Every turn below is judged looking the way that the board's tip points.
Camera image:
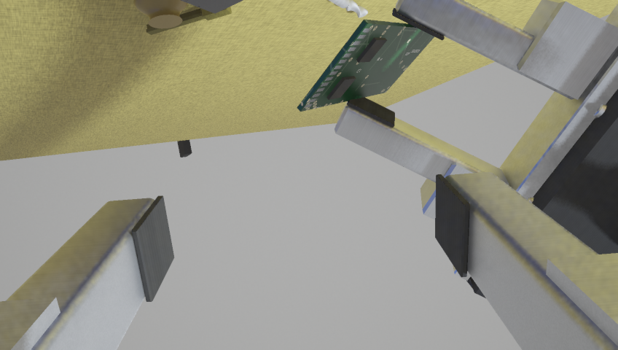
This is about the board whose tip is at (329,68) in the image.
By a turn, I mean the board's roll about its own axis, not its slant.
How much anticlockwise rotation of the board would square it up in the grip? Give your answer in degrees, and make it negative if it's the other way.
-14
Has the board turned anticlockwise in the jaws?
Yes
